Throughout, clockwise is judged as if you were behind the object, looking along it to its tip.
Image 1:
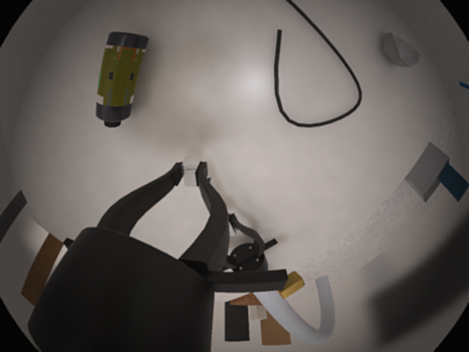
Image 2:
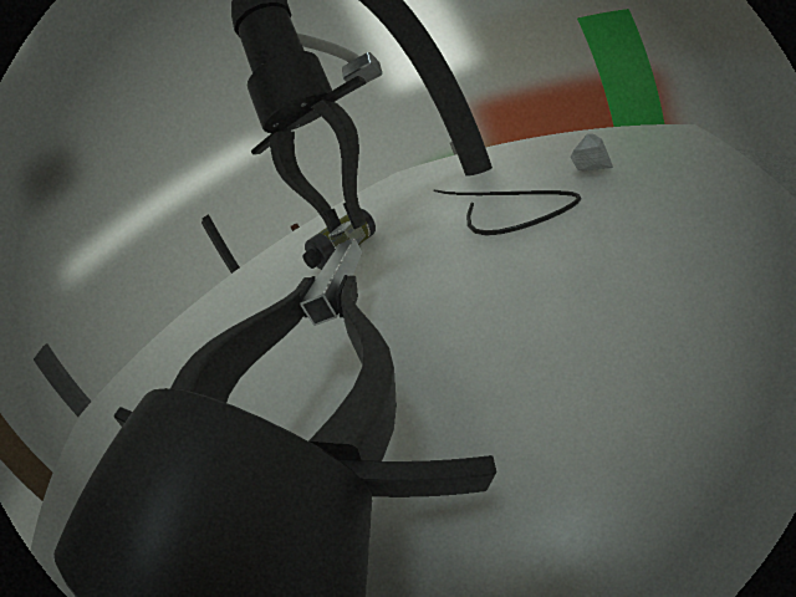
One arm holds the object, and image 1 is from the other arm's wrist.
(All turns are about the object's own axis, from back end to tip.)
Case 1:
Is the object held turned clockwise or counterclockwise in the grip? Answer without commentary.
counterclockwise
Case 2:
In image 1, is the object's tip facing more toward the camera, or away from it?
toward
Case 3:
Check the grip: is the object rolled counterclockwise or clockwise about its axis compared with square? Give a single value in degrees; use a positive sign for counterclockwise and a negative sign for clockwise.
21
